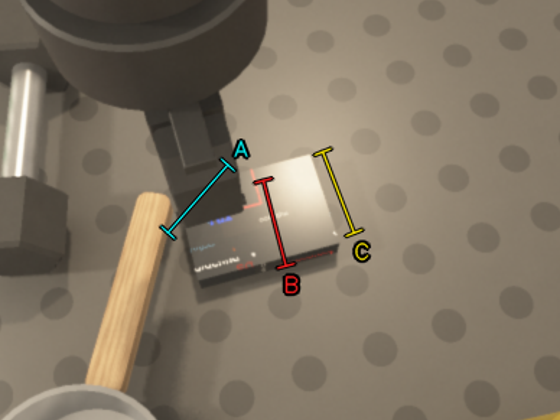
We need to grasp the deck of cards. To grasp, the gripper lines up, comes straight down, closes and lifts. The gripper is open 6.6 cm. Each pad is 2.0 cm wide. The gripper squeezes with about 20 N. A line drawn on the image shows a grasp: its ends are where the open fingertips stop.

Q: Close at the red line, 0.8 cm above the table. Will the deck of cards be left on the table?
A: Yes
